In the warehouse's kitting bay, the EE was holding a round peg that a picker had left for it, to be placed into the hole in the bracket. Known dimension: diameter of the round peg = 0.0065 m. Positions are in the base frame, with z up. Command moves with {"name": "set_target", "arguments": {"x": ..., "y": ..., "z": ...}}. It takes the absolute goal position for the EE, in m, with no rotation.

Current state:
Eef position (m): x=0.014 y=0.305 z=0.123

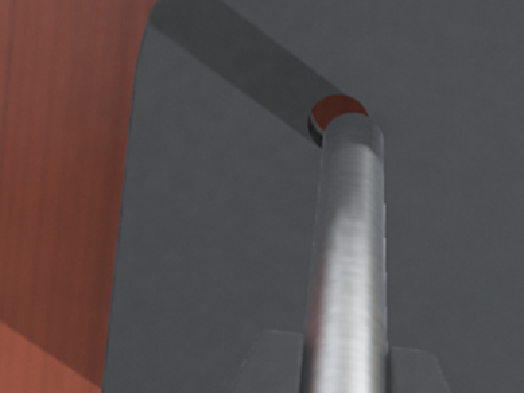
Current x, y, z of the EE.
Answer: x=0.014 y=0.305 z=0.123
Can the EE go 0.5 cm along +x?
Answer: {"name": "set_target", "arguments": {"x": 0.019, "y": 0.305, "z": 0.123}}
